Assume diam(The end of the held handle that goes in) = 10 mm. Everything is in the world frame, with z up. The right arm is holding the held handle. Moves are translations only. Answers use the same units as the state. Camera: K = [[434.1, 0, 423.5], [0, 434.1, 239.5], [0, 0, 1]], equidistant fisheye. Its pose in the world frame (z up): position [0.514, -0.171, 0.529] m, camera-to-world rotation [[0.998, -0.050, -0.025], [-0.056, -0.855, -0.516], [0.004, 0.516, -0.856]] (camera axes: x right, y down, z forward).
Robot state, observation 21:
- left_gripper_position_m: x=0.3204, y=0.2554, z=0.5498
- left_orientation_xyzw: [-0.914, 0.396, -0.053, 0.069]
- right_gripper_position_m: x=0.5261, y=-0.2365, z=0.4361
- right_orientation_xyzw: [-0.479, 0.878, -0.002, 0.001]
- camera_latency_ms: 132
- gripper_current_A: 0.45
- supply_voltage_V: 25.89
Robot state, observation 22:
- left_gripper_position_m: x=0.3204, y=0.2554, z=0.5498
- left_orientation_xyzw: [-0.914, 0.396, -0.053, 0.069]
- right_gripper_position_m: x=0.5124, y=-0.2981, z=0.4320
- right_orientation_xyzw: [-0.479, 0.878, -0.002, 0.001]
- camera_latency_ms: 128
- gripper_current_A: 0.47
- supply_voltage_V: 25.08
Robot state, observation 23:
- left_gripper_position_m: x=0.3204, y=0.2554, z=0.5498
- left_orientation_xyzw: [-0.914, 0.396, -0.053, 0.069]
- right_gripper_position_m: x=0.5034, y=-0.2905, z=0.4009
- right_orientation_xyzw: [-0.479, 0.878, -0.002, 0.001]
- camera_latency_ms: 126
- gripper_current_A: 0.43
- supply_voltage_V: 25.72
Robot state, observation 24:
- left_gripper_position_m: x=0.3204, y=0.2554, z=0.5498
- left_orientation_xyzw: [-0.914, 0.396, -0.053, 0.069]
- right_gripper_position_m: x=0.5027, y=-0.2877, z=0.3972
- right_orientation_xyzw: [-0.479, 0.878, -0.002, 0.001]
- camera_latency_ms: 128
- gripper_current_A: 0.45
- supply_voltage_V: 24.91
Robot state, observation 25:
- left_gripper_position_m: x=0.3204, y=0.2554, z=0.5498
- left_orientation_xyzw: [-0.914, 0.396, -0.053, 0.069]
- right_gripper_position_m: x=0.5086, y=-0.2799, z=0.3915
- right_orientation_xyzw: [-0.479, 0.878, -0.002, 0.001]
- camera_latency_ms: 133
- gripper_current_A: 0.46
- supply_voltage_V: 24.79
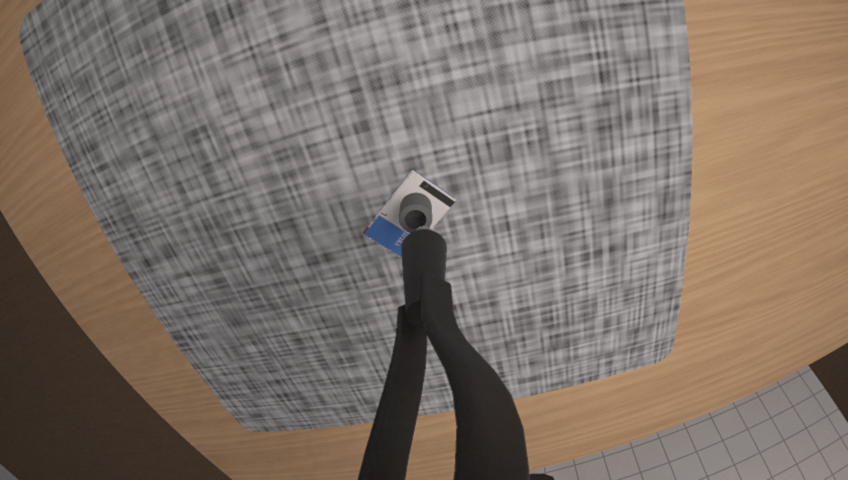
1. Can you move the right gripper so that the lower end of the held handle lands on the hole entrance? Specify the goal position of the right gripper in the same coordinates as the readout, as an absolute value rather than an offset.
x=0.5044, y=-0.2778, z=0.3795
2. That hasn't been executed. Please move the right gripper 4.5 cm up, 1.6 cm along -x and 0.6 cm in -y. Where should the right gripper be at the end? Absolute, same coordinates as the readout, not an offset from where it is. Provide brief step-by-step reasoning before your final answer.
Now at x=0.5086, y=-0.2799, z=0.3915
Move by x=-0.0160, y=-0.0060, z=0.0450
x: 0.5086 - 0.0160 = 0.4926
y: -0.2799 - 0.0060 = -0.2859
z: 0.3915 + 0.0450 = 0.4365
=> x=0.4926, y=-0.2859, z=0.4365
